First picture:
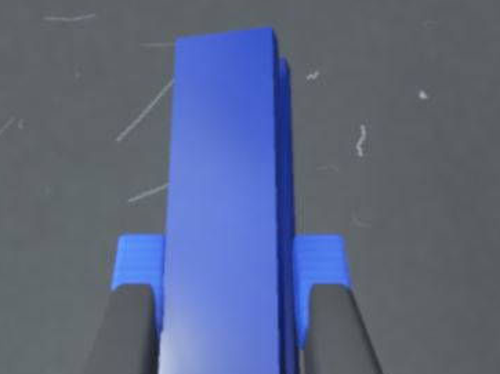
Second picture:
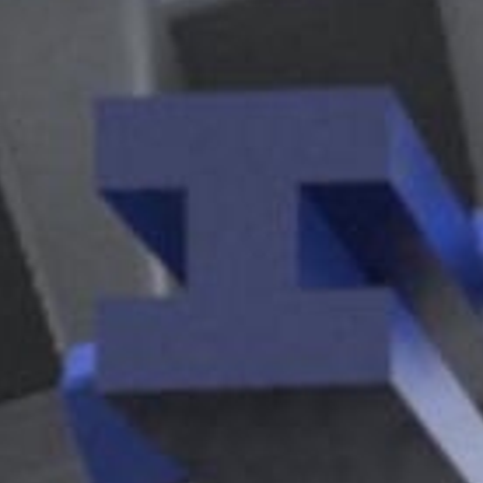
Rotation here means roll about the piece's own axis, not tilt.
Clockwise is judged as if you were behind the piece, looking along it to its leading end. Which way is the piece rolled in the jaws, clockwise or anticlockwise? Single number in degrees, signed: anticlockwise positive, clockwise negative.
15.6
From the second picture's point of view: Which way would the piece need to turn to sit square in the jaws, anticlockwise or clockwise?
Anticlockwise
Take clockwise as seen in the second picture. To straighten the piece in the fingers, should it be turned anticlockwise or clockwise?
Anticlockwise
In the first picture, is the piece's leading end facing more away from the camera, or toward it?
Away
